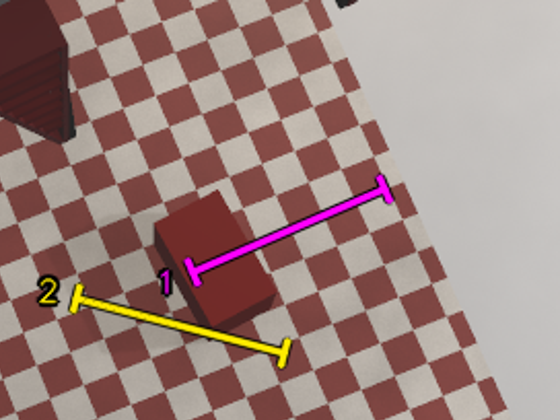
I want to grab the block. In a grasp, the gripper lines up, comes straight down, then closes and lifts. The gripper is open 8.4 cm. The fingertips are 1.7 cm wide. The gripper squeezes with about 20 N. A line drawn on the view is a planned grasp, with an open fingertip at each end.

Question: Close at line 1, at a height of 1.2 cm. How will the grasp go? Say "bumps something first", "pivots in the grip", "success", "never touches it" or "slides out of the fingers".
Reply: bumps something first
